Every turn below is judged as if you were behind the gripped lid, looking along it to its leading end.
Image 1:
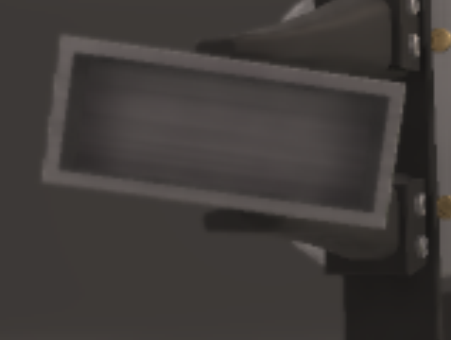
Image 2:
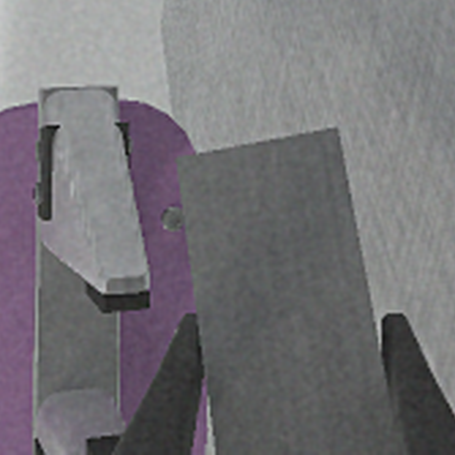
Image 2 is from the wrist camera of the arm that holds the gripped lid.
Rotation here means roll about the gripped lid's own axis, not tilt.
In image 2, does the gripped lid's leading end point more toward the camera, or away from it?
away

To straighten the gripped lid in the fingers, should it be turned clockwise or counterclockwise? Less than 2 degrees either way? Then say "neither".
clockwise
